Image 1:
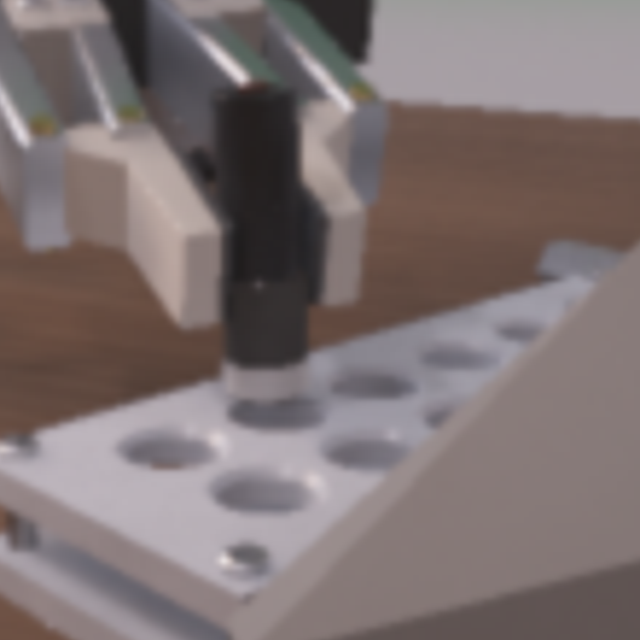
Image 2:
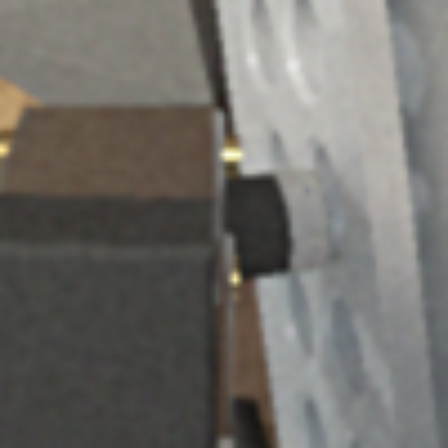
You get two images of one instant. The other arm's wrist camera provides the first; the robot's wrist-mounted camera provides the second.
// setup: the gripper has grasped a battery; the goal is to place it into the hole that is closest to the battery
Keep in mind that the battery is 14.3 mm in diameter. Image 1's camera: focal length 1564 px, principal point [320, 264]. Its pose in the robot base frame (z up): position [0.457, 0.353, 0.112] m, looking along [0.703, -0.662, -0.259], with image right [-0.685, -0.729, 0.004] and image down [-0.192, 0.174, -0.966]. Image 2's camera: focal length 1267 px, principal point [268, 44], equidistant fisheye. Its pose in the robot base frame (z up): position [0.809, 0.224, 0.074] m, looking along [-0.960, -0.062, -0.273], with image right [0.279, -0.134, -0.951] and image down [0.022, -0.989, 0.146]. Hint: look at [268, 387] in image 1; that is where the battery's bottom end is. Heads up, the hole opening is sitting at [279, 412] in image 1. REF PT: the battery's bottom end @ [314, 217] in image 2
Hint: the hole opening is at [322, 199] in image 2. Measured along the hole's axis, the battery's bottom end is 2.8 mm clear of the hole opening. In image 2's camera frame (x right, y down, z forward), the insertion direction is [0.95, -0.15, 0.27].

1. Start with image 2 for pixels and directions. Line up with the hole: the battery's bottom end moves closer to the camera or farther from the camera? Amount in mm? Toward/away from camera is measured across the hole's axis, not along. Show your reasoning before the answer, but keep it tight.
Image 2: tip at [314, 217], hole at [322, 199]
Image 1: tip at [268, 387], hole at [279, 412]
Let g be the gap along the axis, d the offset away from image 2's camera, and s the offset downward in image 2
s ≈ 2.3 mm
In image 2 it looks 1.5 mm out along the axis: 0.96 g + 0.29 d = 1.5
In image 1 it looks -1.8 mm across the axis (right is positive): 0.8 d + 0.6 s = -1.8
Solving: g = 2.8 mm, d = -4.0 mm
So: Farther, 4.0 mm

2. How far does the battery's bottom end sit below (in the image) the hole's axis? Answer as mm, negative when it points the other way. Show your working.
Tip at [314, 217], hole at [322, 199]
Gap along the axis ≈ 2.8 mm
Pushed straight in, it lands at [333, 213]
Its miss has a component of 16.6 px down in the image
Scale that way ≈ 7.11 px/mm
Offset = 16.6 / 7.11 = 2.3 mm
So: +2.3

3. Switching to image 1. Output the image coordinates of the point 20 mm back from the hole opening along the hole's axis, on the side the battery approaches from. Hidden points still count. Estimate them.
[279, 295]

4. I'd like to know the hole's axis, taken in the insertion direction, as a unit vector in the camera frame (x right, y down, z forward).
[0.00, 0.97, 0.26]

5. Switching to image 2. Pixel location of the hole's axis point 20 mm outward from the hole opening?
[185, 224]

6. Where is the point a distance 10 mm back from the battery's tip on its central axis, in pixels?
[245, 228]

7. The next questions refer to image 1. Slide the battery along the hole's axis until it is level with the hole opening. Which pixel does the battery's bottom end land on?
[268, 403]

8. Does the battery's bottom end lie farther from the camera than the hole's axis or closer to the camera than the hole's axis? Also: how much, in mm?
Farther, 4.3 mm

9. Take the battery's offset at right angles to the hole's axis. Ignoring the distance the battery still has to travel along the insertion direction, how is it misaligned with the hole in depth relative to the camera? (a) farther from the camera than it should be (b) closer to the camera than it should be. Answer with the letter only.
a

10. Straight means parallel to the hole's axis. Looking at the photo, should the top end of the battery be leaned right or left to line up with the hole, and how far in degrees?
Right, 2°
